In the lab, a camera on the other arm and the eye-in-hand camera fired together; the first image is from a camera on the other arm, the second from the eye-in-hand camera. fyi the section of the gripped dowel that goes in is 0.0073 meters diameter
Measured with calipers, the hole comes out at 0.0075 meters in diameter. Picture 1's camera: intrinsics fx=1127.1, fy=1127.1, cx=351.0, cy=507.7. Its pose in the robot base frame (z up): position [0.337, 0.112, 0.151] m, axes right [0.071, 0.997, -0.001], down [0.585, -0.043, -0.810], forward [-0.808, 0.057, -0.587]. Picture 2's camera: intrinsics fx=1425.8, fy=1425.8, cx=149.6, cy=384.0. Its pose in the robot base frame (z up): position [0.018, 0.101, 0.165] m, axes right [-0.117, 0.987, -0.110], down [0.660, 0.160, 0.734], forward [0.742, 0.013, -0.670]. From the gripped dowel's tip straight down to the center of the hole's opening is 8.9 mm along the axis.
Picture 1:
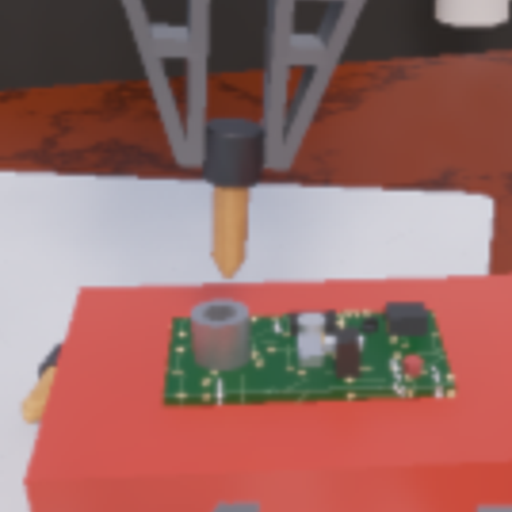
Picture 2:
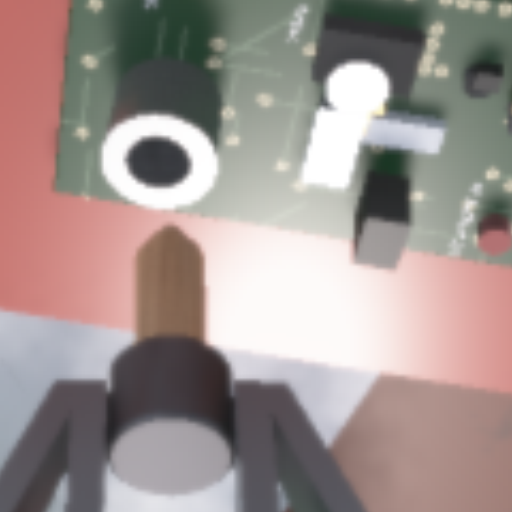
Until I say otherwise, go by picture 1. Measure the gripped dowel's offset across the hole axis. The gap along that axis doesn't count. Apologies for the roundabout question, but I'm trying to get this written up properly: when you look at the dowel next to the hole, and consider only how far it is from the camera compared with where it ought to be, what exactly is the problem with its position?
It's too close to the camera
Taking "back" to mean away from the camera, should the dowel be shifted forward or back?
back
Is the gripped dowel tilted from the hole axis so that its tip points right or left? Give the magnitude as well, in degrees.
left, 6°
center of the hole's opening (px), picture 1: (219, 312)
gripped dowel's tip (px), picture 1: (227, 276)
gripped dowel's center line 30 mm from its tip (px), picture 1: (233, 131)
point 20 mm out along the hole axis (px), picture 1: (212, 222)
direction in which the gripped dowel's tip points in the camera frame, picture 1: [-0.10, 0.82, 0.56]
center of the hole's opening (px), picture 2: (158, 162)
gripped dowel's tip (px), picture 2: (169, 232)
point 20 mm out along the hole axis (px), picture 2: (137, 289)
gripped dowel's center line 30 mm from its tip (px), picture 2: (170, 451)
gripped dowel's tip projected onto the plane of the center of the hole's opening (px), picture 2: (178, 178)
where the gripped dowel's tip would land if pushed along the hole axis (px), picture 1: (230, 316)
